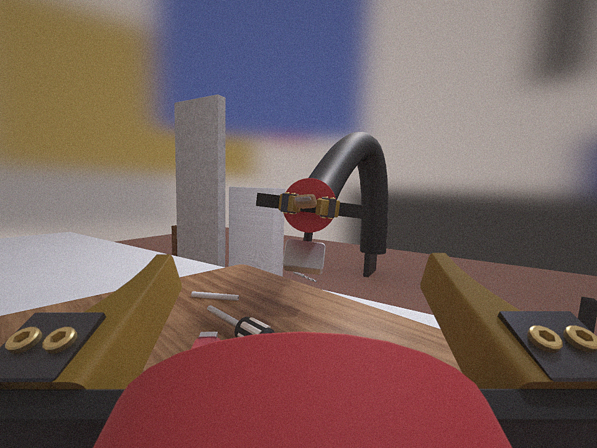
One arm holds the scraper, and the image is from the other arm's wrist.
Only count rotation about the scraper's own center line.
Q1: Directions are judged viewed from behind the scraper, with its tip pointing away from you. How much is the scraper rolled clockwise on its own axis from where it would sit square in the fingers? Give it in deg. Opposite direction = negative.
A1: 12
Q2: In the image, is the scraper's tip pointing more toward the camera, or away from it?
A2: Toward
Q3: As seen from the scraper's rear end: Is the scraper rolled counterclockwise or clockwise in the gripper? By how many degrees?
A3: Clockwise, 12 degrees
